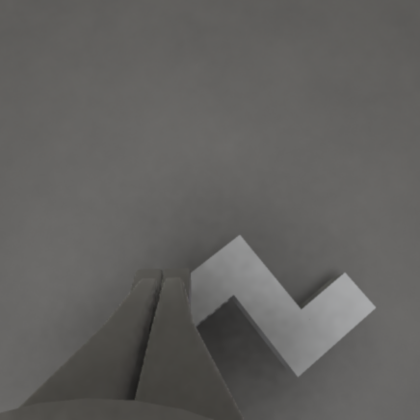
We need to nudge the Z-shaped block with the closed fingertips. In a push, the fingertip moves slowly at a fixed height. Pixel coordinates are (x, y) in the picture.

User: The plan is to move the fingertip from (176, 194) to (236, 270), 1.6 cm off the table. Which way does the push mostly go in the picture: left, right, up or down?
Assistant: down

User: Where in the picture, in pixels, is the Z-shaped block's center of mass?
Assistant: (264, 303)

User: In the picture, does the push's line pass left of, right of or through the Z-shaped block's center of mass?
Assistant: Through it

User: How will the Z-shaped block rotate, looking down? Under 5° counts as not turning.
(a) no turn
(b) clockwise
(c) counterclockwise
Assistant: a
